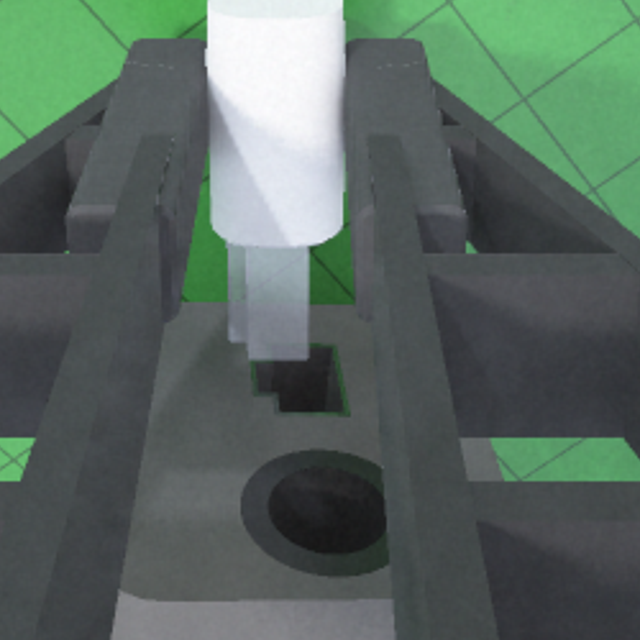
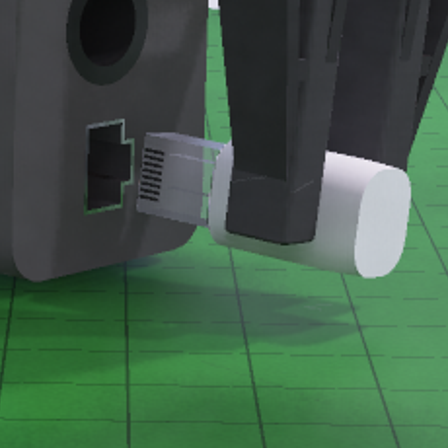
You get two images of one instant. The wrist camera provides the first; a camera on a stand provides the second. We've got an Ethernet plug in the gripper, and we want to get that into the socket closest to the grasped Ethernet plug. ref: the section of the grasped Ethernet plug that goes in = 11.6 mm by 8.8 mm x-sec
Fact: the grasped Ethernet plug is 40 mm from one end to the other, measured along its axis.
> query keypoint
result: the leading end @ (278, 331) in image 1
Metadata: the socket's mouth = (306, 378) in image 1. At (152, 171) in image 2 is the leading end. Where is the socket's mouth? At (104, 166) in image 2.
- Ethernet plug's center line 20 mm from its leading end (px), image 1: (277, 173)
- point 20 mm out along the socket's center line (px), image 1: (323, 229)
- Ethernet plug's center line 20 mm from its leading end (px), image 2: (263, 196)
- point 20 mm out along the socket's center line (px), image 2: (206, 187)
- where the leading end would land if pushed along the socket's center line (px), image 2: (121, 164)
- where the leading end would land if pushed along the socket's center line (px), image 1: (274, 376)

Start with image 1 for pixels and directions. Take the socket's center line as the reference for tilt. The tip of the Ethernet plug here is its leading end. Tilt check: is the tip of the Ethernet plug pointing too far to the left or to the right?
right

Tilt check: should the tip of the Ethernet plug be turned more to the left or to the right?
left

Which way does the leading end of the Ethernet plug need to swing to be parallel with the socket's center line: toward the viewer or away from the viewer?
away

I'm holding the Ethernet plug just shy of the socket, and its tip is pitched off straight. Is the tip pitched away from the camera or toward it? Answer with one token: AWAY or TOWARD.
TOWARD

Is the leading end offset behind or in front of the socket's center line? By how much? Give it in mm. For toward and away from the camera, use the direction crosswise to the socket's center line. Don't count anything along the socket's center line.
0.4 mm in front

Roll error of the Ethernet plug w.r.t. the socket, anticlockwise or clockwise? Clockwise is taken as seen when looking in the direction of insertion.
clockwise

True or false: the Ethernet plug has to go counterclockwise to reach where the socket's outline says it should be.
True.

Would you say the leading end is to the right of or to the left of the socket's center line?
left

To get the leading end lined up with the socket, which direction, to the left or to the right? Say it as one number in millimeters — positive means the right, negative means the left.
+3.8

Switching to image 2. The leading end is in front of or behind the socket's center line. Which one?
behind

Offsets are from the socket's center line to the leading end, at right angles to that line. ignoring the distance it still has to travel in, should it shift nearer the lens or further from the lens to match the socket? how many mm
nearer the lens, 3.7 mm
